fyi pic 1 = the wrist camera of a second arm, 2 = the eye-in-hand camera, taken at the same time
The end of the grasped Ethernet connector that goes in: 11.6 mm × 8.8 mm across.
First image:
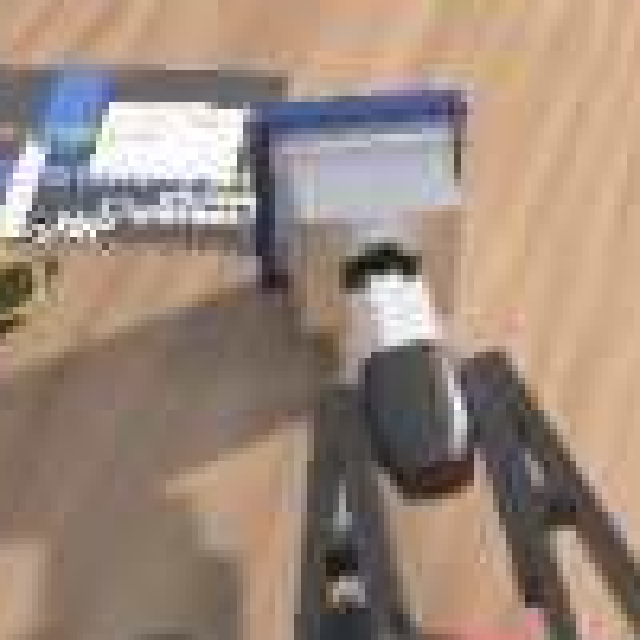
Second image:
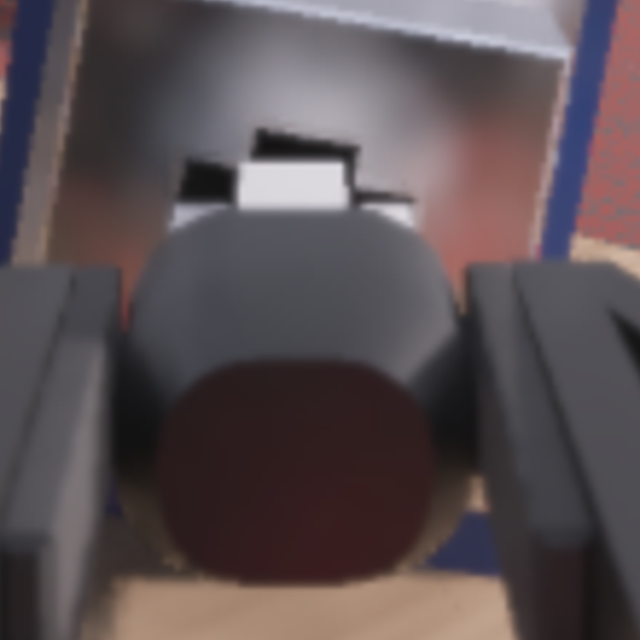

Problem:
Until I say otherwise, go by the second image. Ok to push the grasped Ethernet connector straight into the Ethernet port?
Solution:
No. Turn the grasped Ethernet connector 10° clockwise, as seen from its back end. Then push it straight in.
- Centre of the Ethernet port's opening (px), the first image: (380, 271)
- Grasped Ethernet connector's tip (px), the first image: (388, 298)
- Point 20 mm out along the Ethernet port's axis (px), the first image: (404, 363)
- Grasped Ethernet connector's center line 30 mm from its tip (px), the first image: (426, 447)
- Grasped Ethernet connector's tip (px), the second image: (292, 270)
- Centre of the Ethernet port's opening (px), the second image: (288, 244)
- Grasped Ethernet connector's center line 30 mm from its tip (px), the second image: (294, 431)
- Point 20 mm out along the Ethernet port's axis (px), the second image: (289, 335)
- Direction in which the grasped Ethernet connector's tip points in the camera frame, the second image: [-0.02, -0.13, 0.99]
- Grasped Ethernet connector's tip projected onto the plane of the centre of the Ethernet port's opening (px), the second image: (292, 243)
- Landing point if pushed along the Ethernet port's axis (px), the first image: (381, 270)

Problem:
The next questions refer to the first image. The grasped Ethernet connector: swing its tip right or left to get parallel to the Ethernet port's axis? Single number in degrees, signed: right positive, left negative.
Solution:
0
